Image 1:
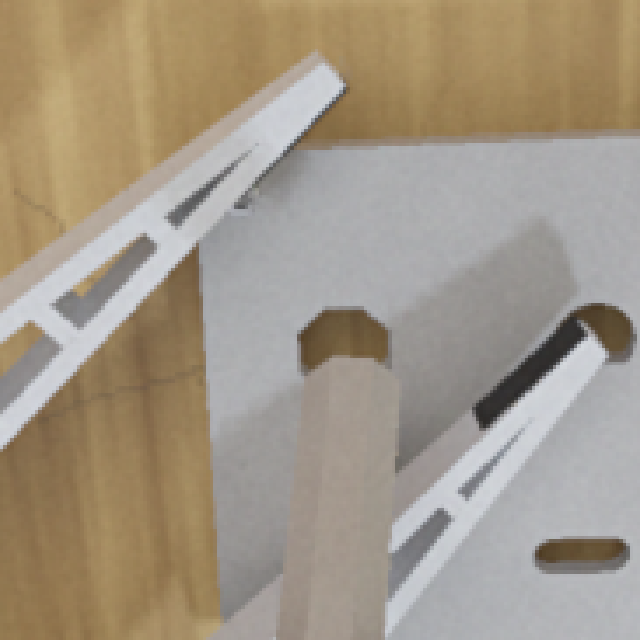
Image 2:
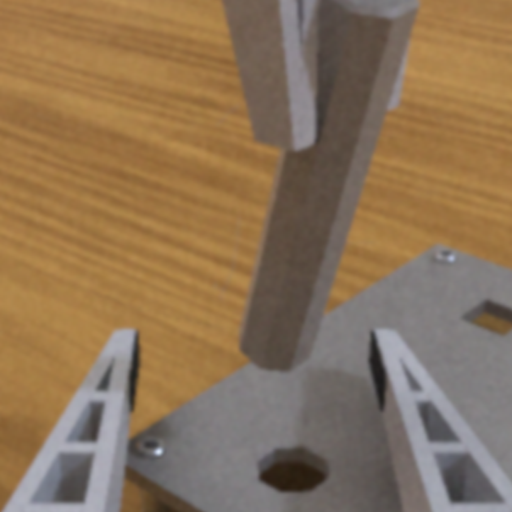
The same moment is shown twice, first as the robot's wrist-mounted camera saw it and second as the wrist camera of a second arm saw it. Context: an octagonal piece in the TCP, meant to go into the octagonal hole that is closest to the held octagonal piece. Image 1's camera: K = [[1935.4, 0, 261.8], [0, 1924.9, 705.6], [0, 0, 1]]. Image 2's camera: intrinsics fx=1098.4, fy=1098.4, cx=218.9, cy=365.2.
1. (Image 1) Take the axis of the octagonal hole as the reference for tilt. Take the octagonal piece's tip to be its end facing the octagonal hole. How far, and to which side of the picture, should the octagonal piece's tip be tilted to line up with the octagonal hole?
7° to the left

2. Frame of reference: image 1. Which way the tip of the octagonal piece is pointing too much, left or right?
It points too much to the right.

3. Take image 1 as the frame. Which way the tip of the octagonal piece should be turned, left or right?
It should be turned to the left.

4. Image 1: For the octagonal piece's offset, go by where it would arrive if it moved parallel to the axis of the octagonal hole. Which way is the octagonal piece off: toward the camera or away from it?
Toward the camera, 4.6 mm.

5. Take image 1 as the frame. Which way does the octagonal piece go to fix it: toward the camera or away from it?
Away from the camera, 4.6 mm.

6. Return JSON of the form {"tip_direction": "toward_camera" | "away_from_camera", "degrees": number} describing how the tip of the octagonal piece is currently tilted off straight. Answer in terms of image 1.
{"tip_direction": "toward_camera", "degrees": 17}

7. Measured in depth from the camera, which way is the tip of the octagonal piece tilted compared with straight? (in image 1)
Toward the camera

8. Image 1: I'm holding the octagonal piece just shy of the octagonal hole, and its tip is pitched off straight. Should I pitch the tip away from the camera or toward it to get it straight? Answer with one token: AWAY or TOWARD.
AWAY
